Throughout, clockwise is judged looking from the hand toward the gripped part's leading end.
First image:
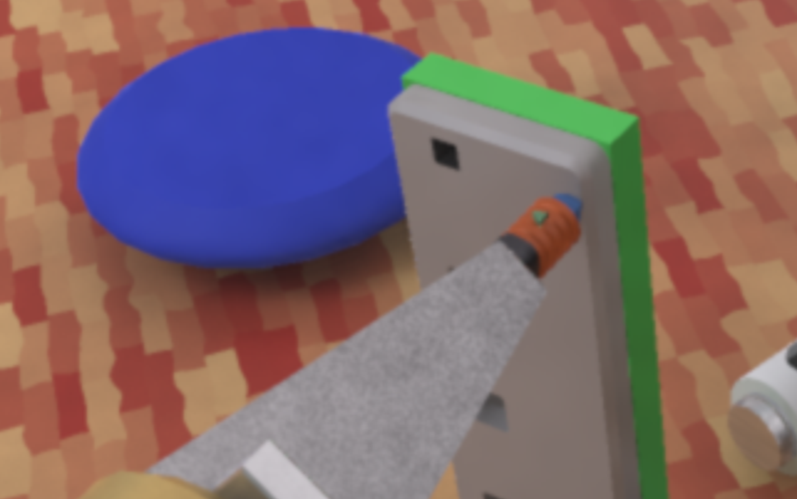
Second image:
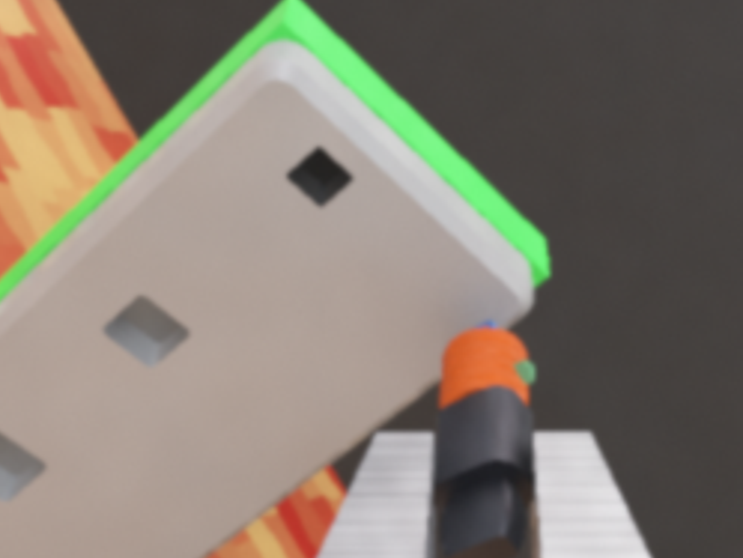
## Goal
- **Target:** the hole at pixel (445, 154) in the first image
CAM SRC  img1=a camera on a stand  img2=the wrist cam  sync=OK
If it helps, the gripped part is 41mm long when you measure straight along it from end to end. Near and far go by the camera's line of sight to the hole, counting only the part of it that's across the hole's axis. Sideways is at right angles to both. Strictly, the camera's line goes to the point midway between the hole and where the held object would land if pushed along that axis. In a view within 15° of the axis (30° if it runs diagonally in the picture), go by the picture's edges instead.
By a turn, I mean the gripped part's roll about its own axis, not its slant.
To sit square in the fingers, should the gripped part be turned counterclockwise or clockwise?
clockwise
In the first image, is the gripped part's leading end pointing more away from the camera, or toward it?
away
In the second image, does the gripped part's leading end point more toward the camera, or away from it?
away
